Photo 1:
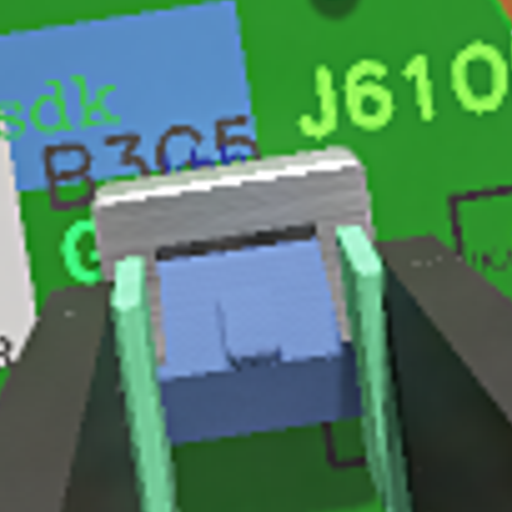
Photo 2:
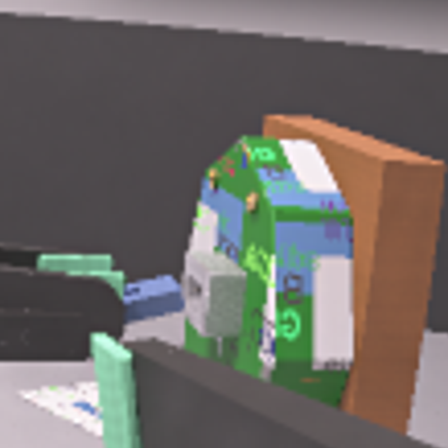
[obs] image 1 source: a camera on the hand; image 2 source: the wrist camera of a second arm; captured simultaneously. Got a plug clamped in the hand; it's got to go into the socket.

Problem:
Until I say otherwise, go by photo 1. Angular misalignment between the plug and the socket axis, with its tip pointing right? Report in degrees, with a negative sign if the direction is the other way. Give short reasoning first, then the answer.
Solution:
Tip at (241, 276)
10 mm back along its center line: (251, 335)
If it were straight, that would be at (246, 300)
The difference has a component of 5.3 px right
At about 12.98 px/mm, that's 5.3 / 12.98 = 0.4 mm
Its tail end leans asin(0.4 / 10) = 2° that way, so its tip points left
Final answer: -2
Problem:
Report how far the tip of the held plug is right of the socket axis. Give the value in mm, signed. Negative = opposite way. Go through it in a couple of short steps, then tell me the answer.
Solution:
Tip at (241, 276), socket at (240, 267)
Gap along the axis ≈ 3.7 mm
Pushed straight in, it lands at (239, 268)
Its miss has a component of 0.4 px left
Scale that way ≈ 12.01 px/mm
Offset = 0.4 / 12.01 = 0.0 mm
Final answer: 0.0
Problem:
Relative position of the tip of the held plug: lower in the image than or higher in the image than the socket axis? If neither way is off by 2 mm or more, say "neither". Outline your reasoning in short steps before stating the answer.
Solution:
Tip at (241, 276), socket at (240, 267)
Gap along the axis ≈ 3.7 mm
Pushed straight in, it lands at (239, 268)
Its miss has a component of 0.3 px down in the image
Scale that way ≈ 11.92 px/mm
Offset = 0.3 / 11.92 = 0.0 mm
Final answer: neither
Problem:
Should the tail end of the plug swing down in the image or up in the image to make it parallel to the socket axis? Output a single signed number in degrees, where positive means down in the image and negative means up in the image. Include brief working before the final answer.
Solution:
Tip at (241, 276)
10 mm back along its center line: (251, 335)
If it were straight, that would be at (246, 300)
The difference has a component of 36.5 px down in the image
At about 12.87 px/mm, that's 36.5 / 12.87 = 2.8 mm
Its tail end leans asin(2.8 / 10) = 16° that way, so its tip points up in the image
Final answer: -16
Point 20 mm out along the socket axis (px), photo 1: (249, 316)
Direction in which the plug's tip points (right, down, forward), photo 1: [-0.07, -0.33, 0.94]
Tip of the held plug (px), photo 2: (178, 291)
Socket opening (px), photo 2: (193, 292)
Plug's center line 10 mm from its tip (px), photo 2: (136, 302)
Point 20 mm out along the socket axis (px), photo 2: (108, 288)
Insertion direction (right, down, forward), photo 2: [1.00, 0.05, 0.02]
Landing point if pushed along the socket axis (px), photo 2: (193, 292)
